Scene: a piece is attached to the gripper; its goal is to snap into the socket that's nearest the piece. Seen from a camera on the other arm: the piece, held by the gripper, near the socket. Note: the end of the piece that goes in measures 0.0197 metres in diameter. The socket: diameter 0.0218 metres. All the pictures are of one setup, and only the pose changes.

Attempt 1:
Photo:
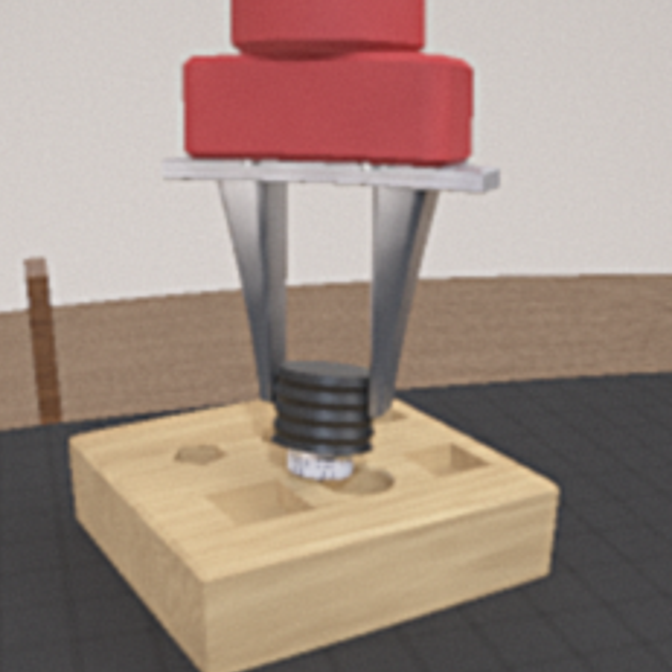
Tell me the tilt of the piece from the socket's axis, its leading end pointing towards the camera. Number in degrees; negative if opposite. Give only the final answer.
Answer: 9

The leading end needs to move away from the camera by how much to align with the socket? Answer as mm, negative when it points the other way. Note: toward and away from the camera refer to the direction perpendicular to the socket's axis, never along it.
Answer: -2

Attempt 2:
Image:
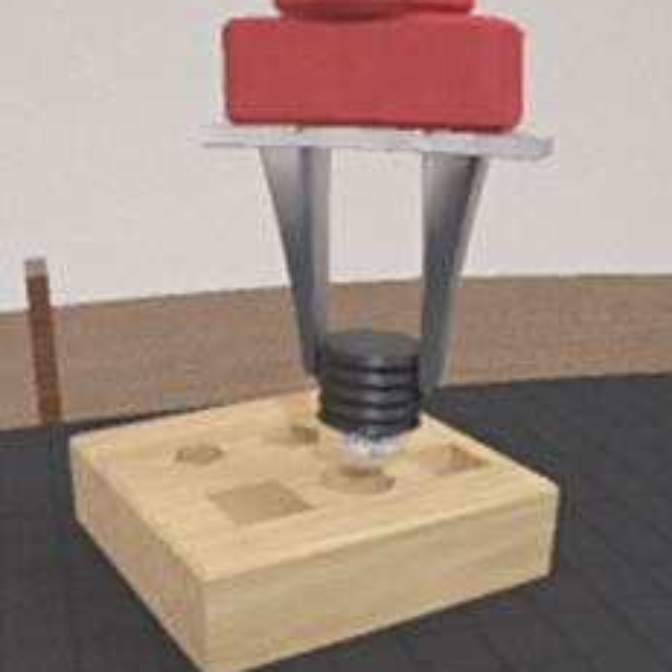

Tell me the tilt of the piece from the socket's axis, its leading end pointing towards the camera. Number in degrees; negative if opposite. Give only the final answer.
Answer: 0

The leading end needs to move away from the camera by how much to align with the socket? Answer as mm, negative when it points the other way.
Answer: 1

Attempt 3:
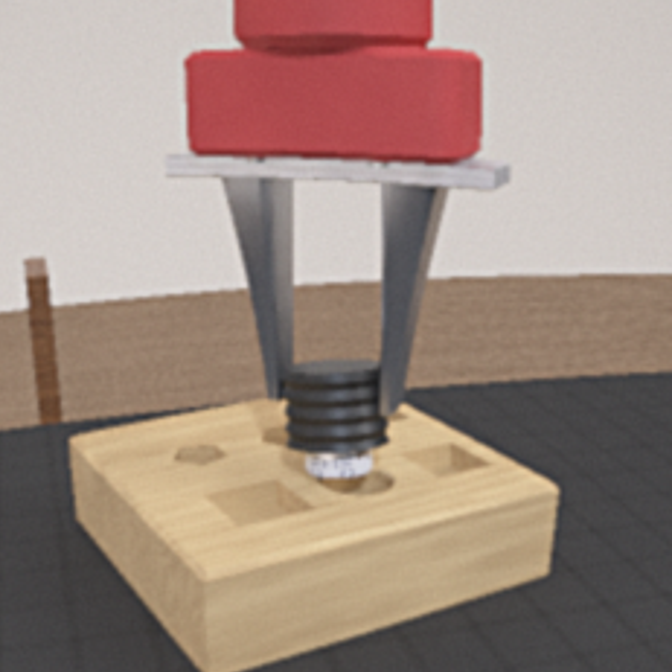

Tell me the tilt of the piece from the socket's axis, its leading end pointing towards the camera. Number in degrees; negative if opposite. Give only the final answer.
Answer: 9

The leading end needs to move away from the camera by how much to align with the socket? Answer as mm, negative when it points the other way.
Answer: 2

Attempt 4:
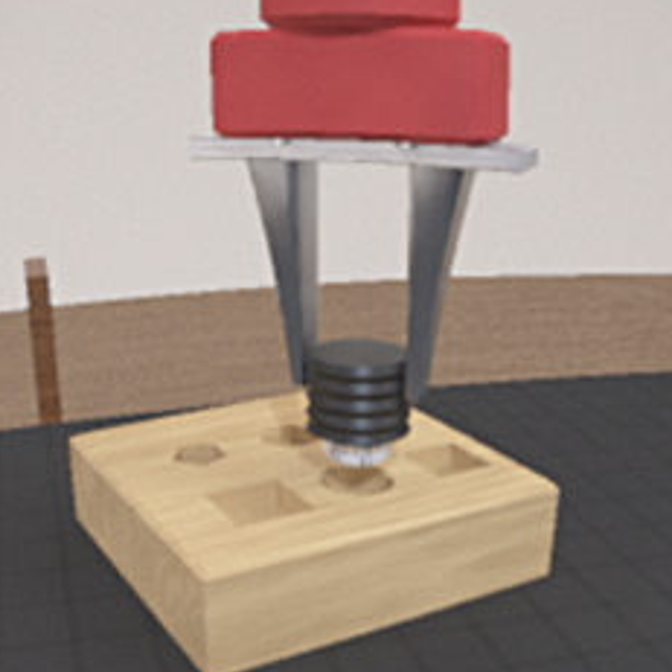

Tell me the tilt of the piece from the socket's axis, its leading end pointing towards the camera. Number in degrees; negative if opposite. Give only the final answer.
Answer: 0

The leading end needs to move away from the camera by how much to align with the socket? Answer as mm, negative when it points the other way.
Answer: 0

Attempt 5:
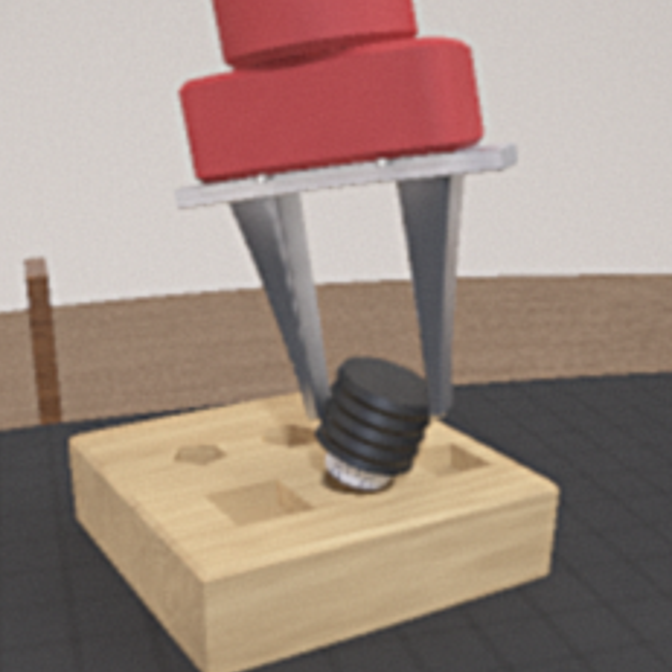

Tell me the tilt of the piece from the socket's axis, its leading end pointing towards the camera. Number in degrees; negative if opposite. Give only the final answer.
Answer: -6

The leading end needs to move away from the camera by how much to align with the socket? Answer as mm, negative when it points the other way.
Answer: 1

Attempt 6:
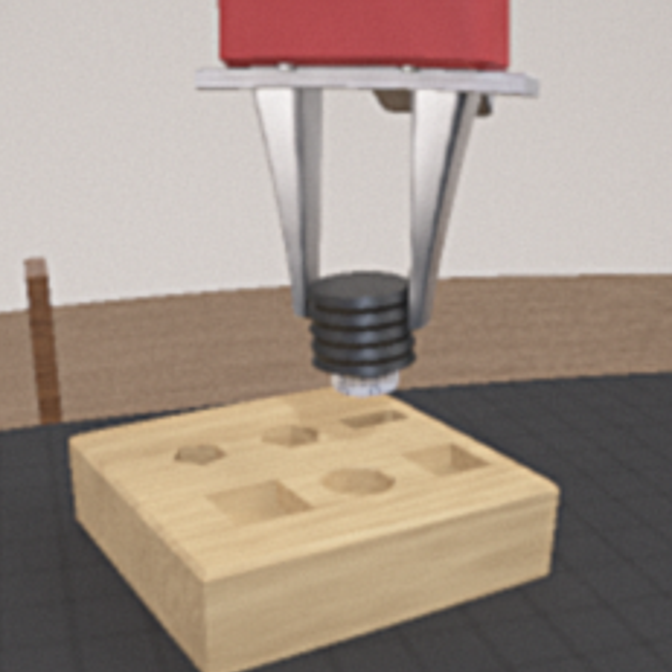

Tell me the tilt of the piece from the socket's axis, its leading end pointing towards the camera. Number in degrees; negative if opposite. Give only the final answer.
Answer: -3

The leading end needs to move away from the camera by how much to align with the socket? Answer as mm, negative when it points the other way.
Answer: -7

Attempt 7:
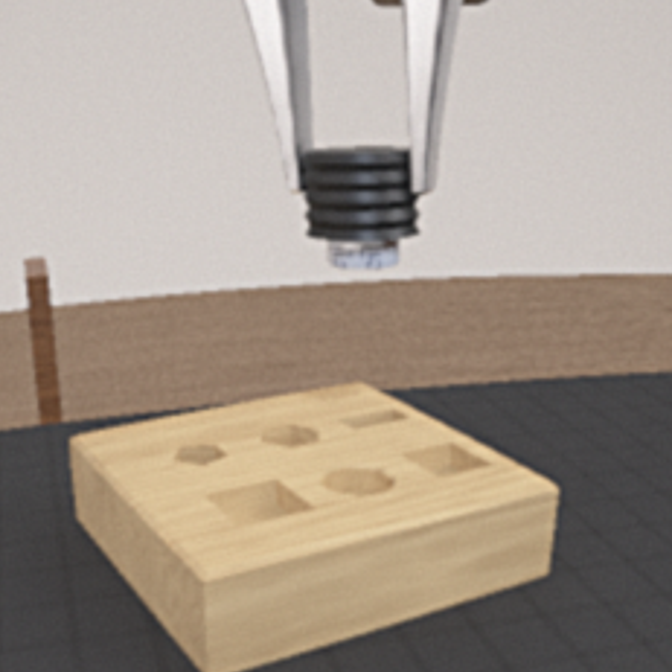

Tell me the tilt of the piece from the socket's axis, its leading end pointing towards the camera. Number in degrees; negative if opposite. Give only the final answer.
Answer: 1

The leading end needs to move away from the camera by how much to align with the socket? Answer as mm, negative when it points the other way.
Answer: 6

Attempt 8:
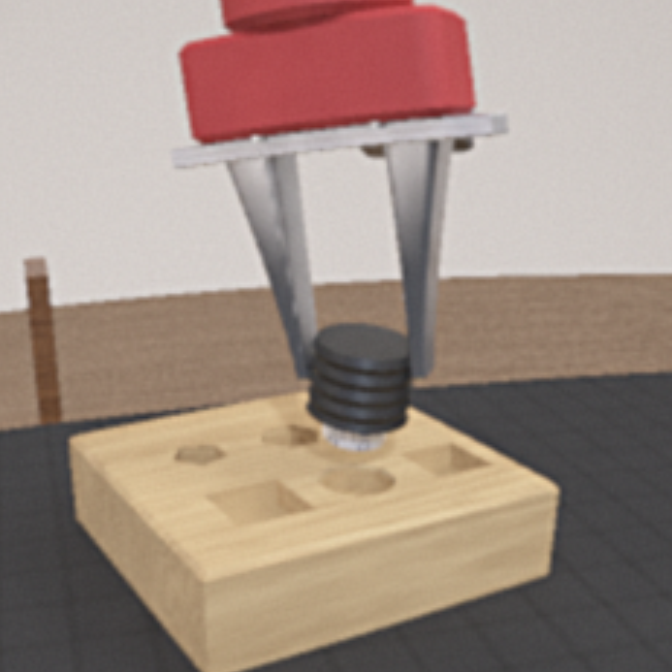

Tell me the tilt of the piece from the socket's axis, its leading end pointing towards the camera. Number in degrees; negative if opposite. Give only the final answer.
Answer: -6

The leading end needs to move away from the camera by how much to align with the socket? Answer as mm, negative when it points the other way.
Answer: -7
